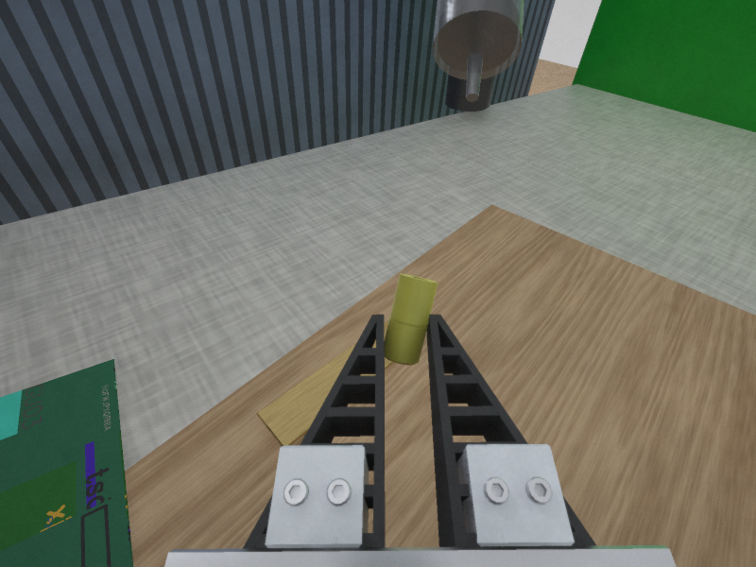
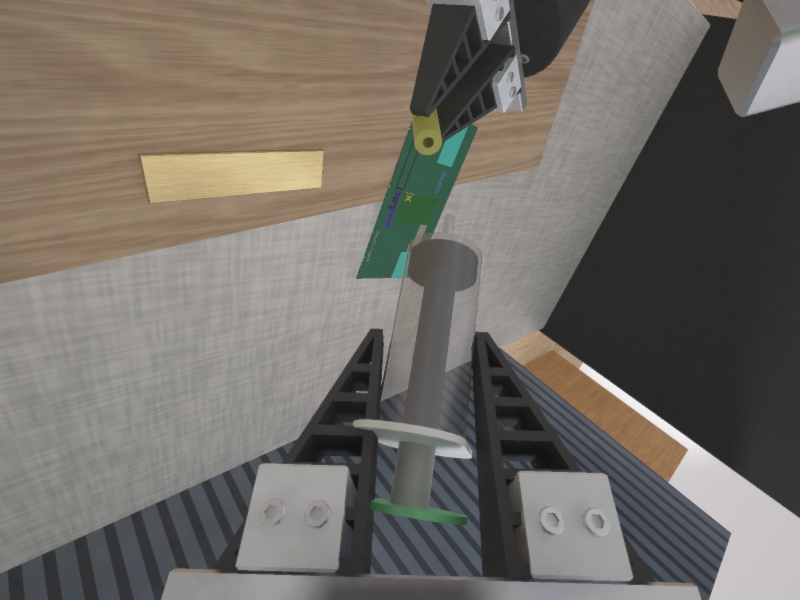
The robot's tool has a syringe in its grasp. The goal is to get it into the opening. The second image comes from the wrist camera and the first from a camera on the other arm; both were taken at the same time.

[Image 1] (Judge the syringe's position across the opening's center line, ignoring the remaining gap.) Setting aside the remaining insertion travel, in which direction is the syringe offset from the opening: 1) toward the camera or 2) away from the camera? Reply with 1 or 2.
1
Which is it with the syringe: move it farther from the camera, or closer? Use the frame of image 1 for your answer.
Move it farther from the camera, 3.9 mm.
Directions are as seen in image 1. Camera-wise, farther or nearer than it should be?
Nearer
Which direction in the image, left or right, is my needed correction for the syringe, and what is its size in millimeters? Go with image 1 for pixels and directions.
Left, 2.8 mm
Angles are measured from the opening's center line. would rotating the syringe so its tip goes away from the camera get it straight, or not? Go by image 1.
yes
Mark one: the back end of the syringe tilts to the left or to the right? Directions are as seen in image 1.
left
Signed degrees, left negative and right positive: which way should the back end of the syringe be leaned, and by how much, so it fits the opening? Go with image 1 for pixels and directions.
+8°
